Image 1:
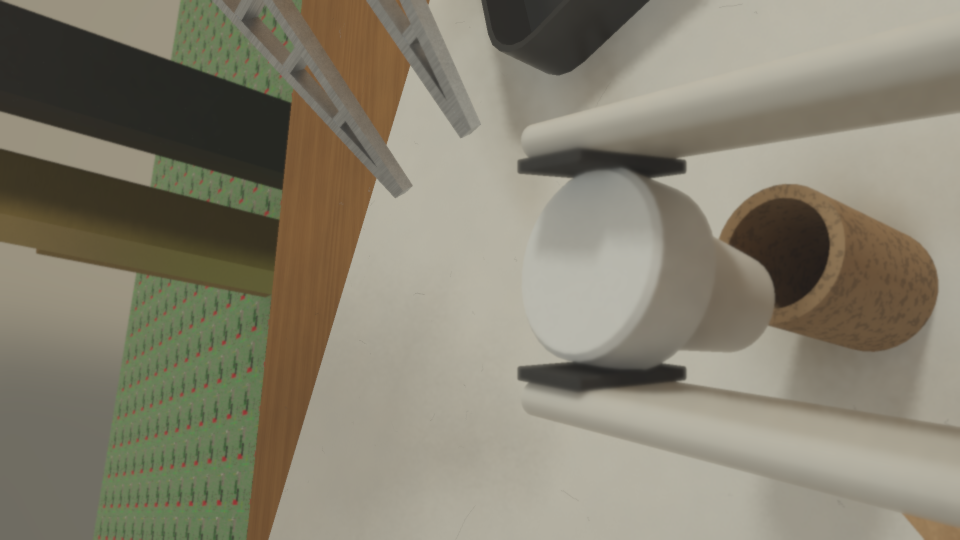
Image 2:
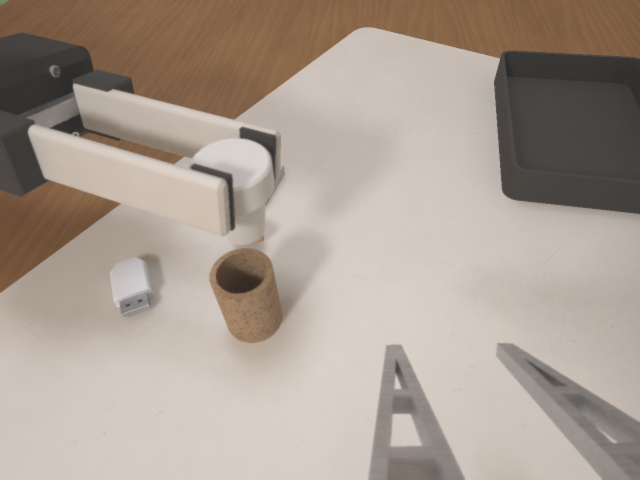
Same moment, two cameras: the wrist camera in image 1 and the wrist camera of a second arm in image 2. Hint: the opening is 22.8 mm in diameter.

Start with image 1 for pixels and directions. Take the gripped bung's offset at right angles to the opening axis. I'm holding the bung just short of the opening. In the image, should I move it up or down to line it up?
up
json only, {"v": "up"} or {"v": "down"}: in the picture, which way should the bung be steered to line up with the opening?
{"v": "up"}
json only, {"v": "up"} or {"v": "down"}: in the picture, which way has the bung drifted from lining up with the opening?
{"v": "down"}
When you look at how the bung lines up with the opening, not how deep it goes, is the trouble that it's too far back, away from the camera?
No
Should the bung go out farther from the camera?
Yes
